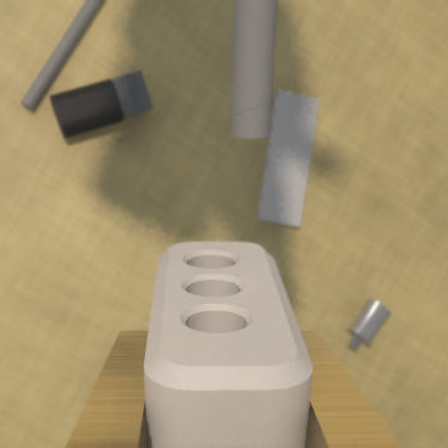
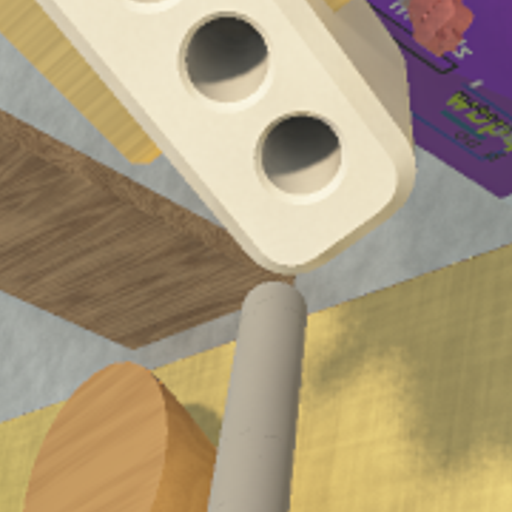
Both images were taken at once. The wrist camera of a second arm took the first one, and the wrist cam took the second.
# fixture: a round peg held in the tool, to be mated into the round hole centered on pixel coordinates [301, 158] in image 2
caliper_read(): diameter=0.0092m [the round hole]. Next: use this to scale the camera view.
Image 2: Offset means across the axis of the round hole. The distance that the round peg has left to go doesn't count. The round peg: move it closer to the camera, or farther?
Closer

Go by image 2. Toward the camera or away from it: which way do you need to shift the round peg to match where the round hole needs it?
Toward

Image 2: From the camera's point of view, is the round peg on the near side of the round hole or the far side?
The far side.

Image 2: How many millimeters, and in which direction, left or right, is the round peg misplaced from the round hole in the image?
2 mm, left

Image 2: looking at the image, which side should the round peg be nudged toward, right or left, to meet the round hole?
right

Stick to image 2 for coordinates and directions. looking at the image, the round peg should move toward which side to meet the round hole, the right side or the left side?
the right side

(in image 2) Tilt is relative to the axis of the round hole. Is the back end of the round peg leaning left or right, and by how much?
Left, 2°

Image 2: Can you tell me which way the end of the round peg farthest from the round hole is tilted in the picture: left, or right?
Left

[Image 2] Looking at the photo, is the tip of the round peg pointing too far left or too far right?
It's pointing too far right.
